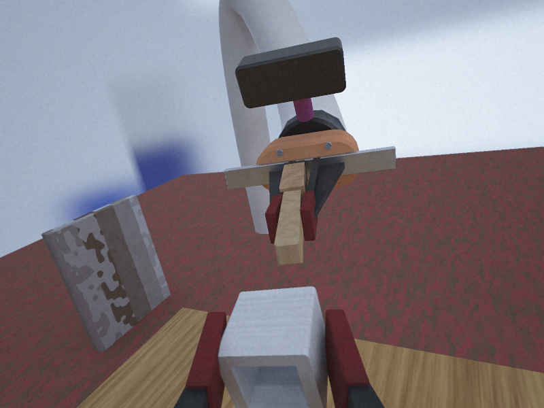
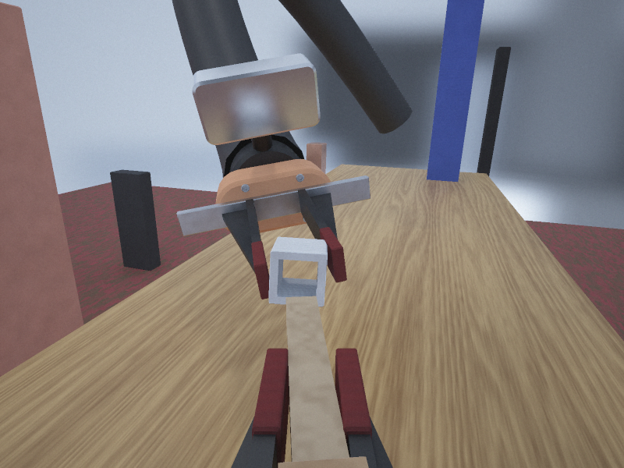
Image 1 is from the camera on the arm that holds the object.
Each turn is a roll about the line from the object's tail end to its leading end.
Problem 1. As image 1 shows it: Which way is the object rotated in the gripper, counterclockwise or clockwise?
counterclockwise
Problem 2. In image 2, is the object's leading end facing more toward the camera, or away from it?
toward
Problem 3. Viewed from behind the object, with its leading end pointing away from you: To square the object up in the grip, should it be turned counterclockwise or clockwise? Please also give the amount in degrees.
13° clockwise
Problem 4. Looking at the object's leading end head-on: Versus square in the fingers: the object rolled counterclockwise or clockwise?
clockwise
